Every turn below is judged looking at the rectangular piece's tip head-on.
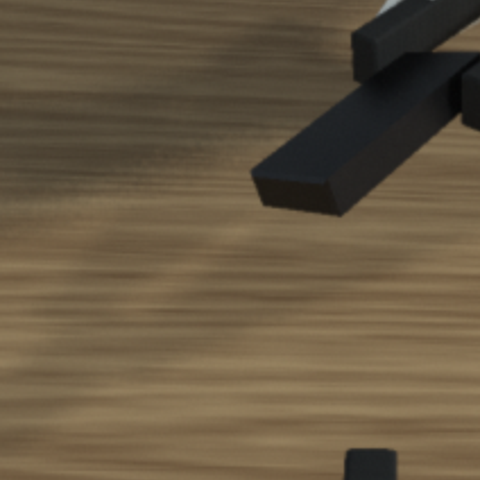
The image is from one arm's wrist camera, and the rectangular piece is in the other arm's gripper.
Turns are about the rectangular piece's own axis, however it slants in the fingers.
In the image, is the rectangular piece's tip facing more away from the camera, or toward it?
toward
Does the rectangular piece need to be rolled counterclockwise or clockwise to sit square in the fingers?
clockwise
